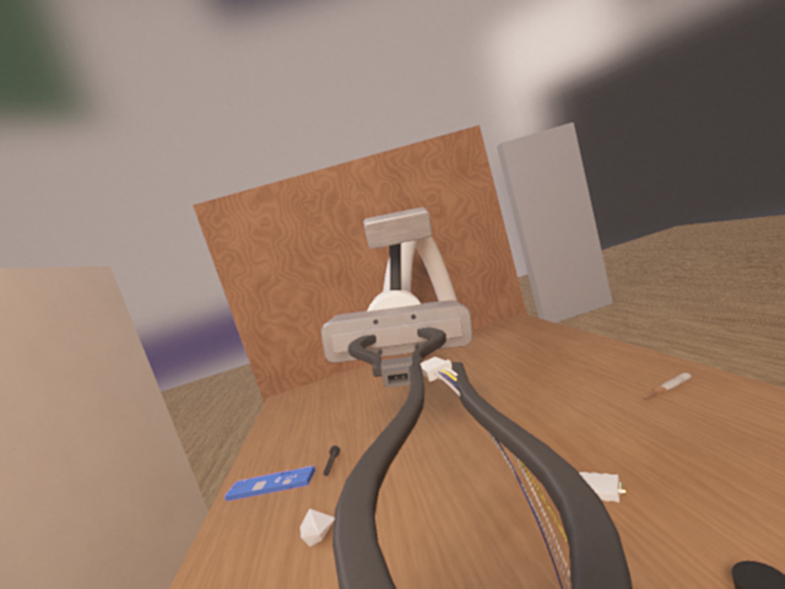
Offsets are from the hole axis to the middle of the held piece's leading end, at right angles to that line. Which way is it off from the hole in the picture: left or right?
Right
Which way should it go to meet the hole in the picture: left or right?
Left
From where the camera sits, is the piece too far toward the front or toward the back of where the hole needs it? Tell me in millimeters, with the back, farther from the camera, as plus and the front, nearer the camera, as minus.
-10.4 mm
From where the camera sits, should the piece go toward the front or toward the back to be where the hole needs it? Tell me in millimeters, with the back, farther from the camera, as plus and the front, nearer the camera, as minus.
+10.4 mm
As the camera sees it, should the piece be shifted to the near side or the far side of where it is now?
the far side
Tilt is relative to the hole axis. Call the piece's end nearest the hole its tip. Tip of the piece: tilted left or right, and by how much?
Left by 21°
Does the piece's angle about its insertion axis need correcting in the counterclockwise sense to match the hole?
No.
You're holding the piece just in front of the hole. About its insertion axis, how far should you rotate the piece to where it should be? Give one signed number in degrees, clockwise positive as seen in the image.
+11°
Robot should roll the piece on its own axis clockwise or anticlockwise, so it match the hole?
clockwise
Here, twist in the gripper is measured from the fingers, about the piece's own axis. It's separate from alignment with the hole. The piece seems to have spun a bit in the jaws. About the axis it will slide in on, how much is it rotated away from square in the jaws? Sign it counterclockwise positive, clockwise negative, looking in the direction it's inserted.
16°
